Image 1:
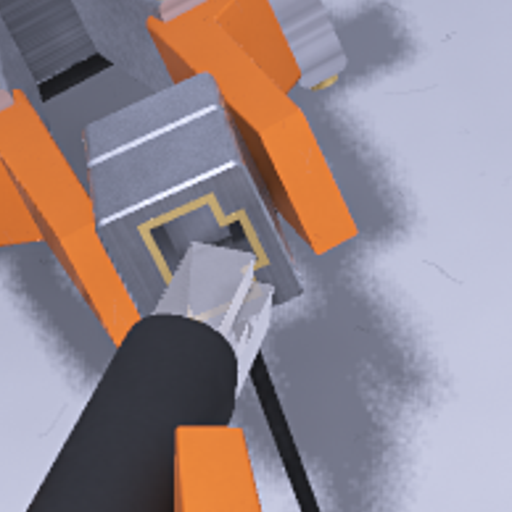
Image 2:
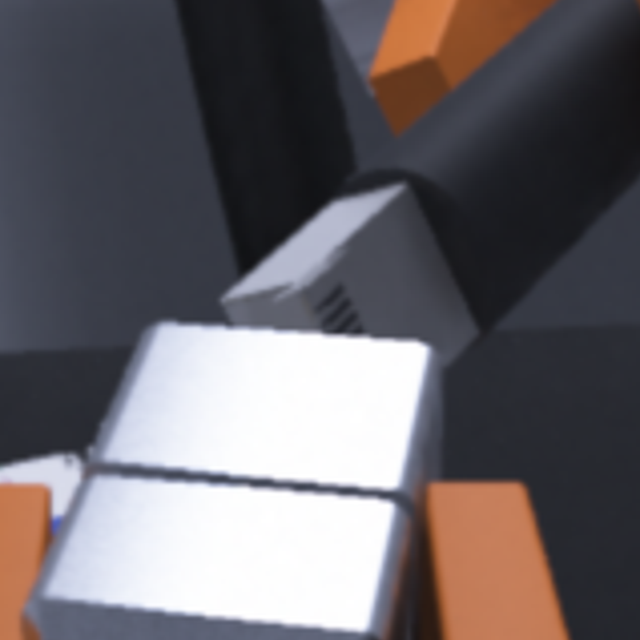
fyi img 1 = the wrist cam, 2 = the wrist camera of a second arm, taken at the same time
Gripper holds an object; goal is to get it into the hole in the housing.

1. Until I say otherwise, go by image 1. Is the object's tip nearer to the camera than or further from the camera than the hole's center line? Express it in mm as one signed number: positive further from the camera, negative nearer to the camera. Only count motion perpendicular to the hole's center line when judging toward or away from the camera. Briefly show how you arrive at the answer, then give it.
Image 1: tip at (220, 293), hole at (200, 260)
Image 2: tip at (295, 372), hole at (291, 468)
Let g be the gap along the axis, d the offset away from image 1's camera, and s the offset to the right in image 1
s ≈ 1.1 mm
In image 1 it looks 3.8 mm out along the axis: 0.46 g + 0.89 d - 0.01 s = 3.8
In image 2 it looks 5.9 mm out along the axis: 0.54 g - 0.77 d - 0.35 s = 5.9
Solving: g = 10.2 mm, d = -1.0 mm
=> -1.0
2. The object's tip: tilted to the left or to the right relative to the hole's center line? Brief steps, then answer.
Tip at (220, 293)
30 mm back along its center line: (134, 465)
If it were straight, that would be at (262, 450)
The difference has a component of 128.9 px to the left
At about 11.27 px/mm, that's 128.9 / 11.27 = 11.4 mm
Its tail end leans asin(11.4 / 30) = 22° that way, so its tip points to the right
=> Right
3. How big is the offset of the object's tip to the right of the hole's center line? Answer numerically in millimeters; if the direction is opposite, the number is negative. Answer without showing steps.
1.1
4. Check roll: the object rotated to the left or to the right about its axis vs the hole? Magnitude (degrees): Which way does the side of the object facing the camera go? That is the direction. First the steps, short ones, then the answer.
Across its tip, its midline runs from (179, 284) to (261, 301)
Matched to the hole, that would run from (183, 301) to (258, 284)
So it's rolled about 28° to the right
=> Right, 28°
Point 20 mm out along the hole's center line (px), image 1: (223, 349)
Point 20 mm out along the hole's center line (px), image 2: (336, 314)
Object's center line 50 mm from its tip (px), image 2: (620, 65)
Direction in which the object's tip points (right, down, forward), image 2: [-0.53, 0.40, -0.75]
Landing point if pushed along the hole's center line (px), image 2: (269, 455)
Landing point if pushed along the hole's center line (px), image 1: (208, 250)
